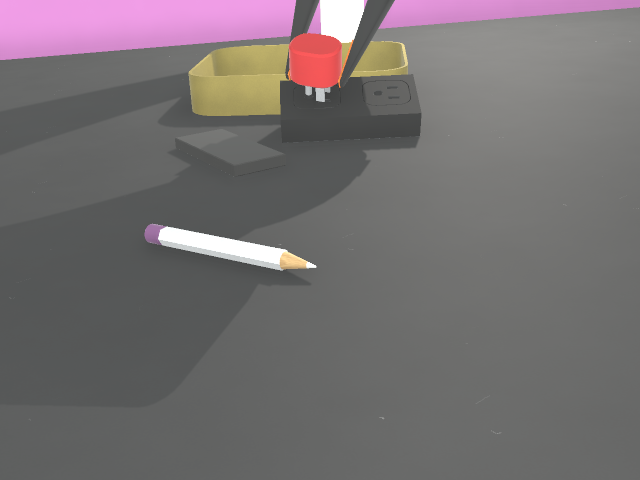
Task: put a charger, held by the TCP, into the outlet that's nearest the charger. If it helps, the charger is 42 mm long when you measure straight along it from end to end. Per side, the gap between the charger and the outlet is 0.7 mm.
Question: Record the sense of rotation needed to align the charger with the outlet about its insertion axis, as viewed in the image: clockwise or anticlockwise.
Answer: anticlockwise

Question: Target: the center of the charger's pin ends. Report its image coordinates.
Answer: (316, 95)

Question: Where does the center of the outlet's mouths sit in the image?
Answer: (316, 95)

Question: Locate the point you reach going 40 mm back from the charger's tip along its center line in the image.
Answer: (315, 45)

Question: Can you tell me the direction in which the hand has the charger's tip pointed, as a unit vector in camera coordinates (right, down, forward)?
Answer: [0.02, 0.72, 0.69]

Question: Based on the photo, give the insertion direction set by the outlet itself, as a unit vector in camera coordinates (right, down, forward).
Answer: [0.04, 0.71, 0.70]

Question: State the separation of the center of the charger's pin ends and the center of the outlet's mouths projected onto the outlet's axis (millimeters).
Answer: 0.3 mm

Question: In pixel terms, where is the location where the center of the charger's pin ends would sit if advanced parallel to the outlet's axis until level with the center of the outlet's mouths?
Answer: (316, 95)
